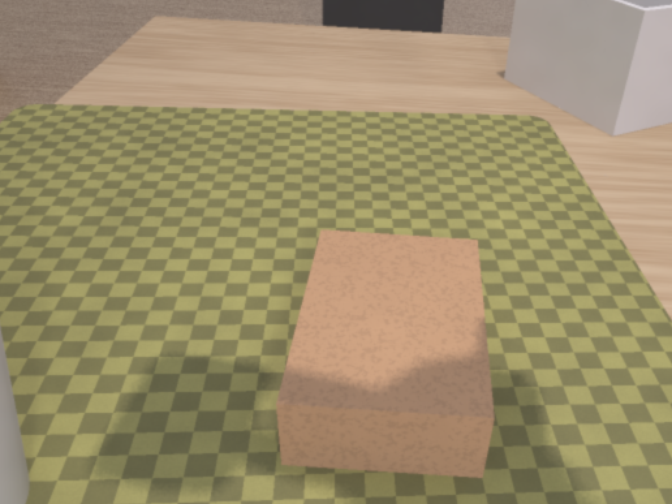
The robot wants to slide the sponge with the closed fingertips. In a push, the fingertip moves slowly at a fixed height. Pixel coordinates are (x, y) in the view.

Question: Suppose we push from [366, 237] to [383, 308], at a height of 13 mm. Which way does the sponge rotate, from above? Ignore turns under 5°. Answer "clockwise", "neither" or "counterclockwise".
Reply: neither
